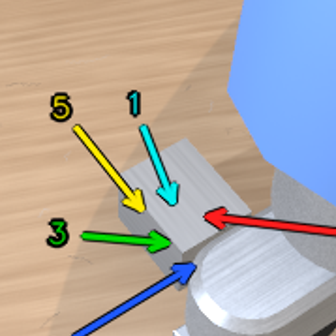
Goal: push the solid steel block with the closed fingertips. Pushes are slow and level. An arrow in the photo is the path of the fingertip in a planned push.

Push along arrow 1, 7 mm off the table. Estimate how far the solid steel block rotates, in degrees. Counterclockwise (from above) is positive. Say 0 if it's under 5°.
0
